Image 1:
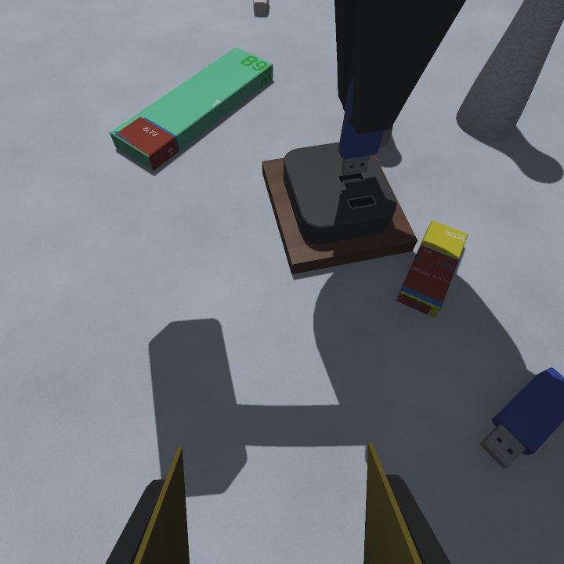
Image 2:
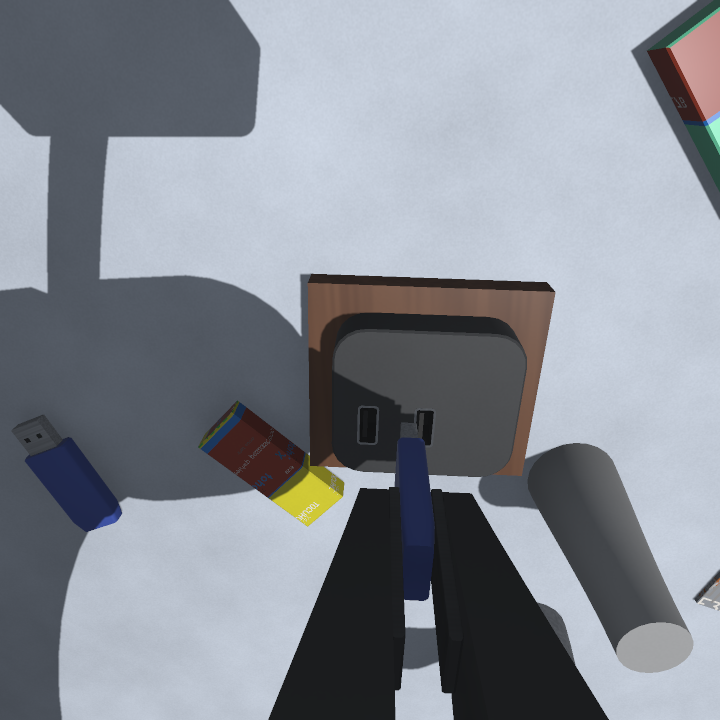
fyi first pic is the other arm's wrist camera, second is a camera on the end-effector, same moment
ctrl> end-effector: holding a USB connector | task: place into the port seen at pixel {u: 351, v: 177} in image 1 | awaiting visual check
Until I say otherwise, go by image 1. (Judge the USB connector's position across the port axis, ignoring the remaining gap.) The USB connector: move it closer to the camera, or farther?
Farther
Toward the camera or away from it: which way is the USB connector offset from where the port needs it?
Toward
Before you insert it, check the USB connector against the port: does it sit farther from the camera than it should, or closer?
Closer
